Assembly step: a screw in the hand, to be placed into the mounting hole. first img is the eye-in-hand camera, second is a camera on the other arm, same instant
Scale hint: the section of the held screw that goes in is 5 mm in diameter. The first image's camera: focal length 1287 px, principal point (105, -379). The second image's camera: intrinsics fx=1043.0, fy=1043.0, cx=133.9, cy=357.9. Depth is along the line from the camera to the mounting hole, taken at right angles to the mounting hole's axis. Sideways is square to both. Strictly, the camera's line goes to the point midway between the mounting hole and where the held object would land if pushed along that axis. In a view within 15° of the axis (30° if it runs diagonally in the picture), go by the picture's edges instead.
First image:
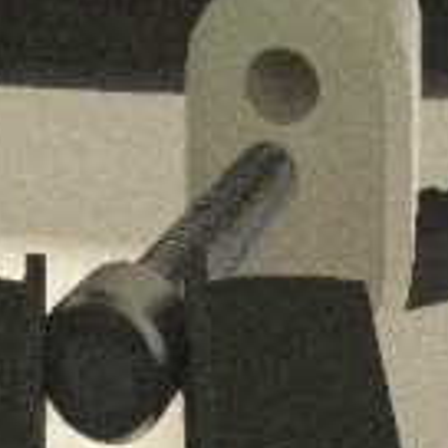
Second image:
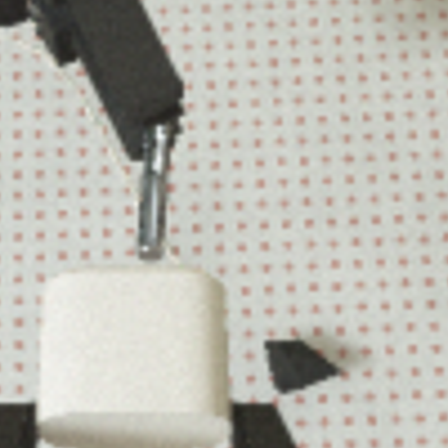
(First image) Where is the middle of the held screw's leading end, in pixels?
(270, 172)

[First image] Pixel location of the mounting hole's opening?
(281, 86)

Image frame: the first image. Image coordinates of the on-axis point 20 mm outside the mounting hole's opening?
(243, 177)

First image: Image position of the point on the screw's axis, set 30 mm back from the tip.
(134, 329)

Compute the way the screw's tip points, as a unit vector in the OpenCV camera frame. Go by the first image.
[0.38, 0.10, 0.92]

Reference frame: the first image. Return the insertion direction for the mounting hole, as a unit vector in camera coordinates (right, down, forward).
[0.26, 0.04, 0.96]

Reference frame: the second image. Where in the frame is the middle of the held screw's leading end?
(149, 255)

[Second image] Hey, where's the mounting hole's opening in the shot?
(176, 290)

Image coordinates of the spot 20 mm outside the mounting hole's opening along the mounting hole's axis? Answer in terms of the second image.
(174, 192)

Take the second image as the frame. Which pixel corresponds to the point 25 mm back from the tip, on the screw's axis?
(157, 148)

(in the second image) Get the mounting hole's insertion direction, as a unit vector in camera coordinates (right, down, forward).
[0.00, 0.91, -0.41]

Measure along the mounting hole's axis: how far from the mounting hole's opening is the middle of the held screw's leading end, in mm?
7.0 mm

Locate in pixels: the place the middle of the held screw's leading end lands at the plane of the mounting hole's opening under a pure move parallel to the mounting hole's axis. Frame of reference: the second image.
(149, 290)

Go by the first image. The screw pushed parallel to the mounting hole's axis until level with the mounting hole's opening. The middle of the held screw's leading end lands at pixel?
(281, 141)

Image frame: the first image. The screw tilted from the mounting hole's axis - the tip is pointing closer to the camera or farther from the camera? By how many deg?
Farther, 1.0 deg

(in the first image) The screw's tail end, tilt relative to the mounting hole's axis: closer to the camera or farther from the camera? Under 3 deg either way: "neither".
neither

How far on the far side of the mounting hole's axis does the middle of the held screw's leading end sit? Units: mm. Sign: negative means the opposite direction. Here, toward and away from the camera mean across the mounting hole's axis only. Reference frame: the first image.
4.2

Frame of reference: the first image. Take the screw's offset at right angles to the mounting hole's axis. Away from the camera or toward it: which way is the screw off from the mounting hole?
away

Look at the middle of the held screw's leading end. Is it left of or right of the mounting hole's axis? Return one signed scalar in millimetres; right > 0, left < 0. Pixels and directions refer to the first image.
1.6

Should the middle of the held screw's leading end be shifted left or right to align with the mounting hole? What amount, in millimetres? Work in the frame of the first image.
Left, 1.6 mm
